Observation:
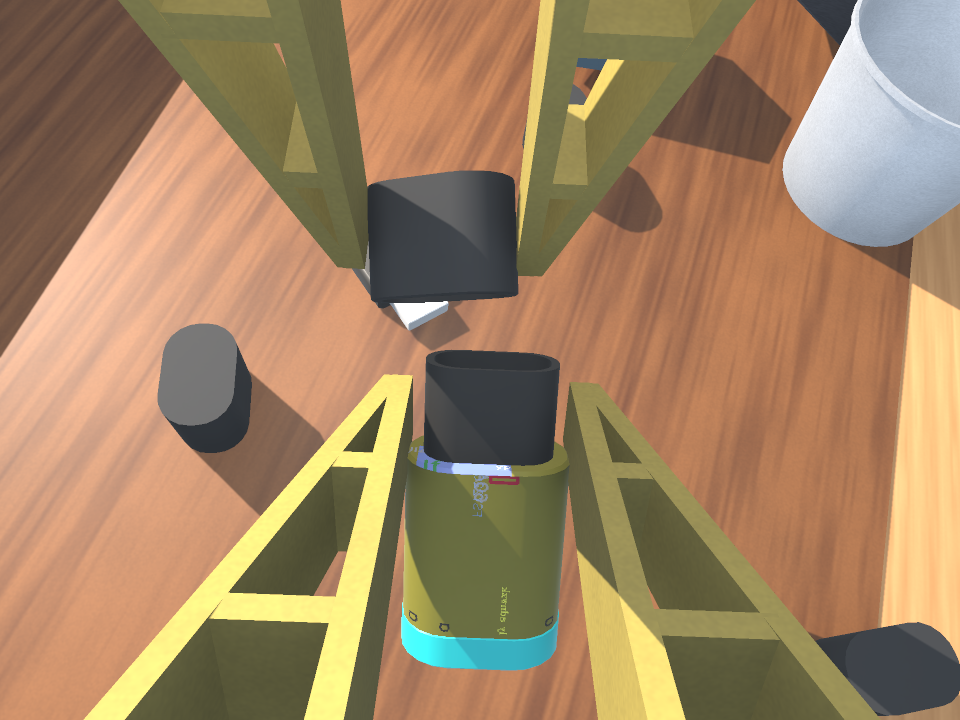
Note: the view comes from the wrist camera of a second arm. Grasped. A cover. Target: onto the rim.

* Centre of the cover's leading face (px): [444, 298]
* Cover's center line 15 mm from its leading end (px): [440, 214]
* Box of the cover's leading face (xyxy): [370, 293, 517, 303]
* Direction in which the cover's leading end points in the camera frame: [0.04, 1.00, 0.02]
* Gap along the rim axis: 7.1 mm
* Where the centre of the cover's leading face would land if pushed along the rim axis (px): [442, 337]
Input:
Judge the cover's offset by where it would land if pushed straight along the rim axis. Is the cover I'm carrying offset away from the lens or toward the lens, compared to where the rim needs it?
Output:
It's offset away from the lens.
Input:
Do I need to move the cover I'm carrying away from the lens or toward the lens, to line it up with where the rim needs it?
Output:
I need to move it toward the lens.
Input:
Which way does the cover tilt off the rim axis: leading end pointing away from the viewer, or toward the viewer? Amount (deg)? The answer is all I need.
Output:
13.8° toward
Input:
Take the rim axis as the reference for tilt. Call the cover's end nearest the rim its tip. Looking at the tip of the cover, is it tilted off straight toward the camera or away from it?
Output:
Toward
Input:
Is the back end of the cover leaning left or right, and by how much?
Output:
Left, 4.4°
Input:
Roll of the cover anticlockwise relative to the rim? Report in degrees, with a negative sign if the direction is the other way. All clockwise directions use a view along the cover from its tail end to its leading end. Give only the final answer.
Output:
-22.1
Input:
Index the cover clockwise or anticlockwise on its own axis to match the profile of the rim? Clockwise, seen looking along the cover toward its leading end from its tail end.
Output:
Anticlockwise
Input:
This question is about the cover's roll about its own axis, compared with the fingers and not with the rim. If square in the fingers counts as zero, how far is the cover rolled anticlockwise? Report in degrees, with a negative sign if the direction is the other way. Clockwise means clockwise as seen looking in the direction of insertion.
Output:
-22.6
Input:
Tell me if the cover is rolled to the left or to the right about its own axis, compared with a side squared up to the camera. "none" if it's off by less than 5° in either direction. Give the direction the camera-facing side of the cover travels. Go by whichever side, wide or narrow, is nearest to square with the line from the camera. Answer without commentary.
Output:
Left
